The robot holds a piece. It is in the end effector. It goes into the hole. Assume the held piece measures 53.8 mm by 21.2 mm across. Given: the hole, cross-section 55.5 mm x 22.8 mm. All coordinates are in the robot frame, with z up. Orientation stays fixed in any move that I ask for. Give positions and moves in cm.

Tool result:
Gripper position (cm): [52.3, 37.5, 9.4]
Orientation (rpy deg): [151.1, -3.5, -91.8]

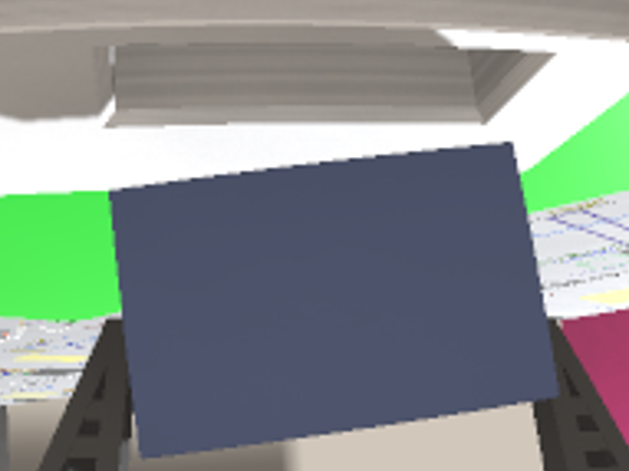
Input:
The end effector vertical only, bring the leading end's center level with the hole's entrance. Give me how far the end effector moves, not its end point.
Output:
[0.0, 0.0, -1.1]
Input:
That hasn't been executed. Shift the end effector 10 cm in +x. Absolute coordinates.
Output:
[62.3, 37.5, 9.4]
